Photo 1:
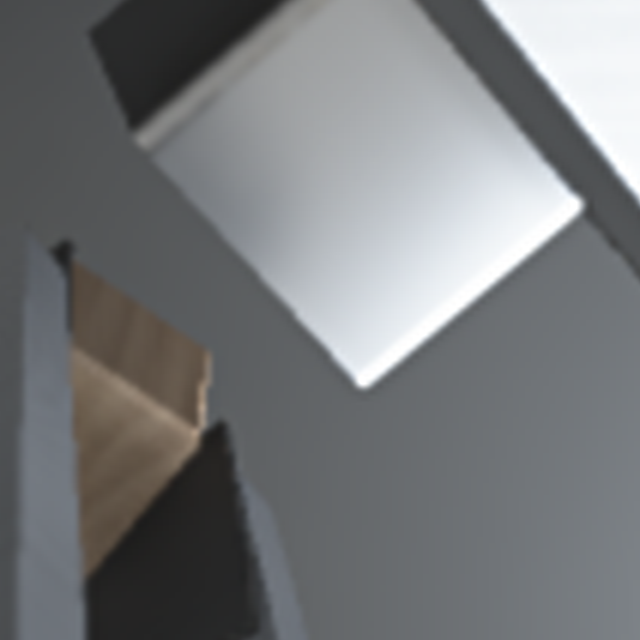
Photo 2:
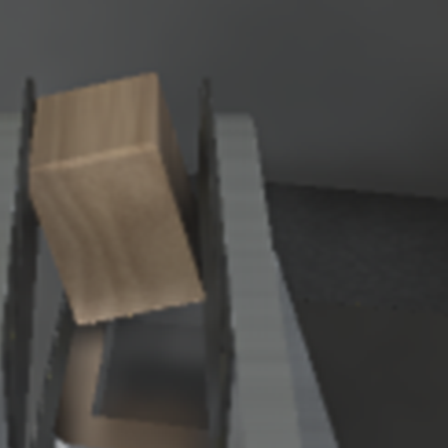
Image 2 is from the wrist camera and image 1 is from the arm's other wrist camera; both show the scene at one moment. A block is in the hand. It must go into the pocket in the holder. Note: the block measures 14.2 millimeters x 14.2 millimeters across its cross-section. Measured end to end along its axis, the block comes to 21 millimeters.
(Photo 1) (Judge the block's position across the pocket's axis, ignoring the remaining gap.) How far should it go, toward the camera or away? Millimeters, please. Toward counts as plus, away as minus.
+3.5 mm
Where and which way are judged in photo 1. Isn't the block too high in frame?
No
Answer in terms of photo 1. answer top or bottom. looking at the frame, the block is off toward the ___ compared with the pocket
bottom
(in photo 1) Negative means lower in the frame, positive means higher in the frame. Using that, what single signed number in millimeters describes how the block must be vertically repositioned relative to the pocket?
+3.2 mm
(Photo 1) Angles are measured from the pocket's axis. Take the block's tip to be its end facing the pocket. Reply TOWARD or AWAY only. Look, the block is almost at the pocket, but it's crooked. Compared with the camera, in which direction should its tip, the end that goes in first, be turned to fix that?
AWAY
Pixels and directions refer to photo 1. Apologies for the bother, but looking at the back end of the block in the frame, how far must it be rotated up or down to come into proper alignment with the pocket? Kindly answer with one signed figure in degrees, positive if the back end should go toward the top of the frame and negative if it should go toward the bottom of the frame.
+10°
